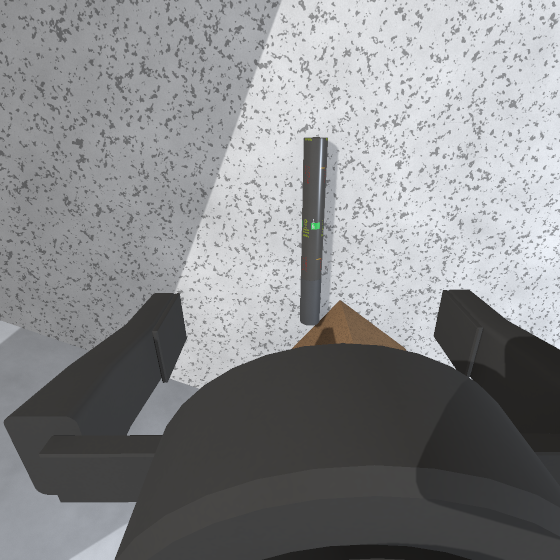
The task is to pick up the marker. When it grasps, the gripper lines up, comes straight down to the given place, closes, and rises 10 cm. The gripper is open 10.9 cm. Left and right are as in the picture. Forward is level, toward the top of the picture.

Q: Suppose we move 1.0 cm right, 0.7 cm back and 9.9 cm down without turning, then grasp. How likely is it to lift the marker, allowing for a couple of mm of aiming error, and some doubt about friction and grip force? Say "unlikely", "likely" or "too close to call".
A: unlikely

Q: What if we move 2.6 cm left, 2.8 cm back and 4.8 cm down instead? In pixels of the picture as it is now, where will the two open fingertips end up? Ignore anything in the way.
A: [167, 314] and [351, 312]

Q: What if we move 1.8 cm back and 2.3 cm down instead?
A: [199, 323] and [412, 321]

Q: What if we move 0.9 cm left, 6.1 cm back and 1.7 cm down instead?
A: [189, 394] and [387, 393]

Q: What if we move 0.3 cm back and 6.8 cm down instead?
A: [213, 262] and [391, 259]

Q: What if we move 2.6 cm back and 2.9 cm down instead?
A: [203, 329] and [406, 327]

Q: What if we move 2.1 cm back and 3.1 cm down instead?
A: [203, 319] and [406, 317]

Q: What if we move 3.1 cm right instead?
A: [256, 316] and [511, 313]

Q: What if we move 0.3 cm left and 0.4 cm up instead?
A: [173, 320] and [433, 318]
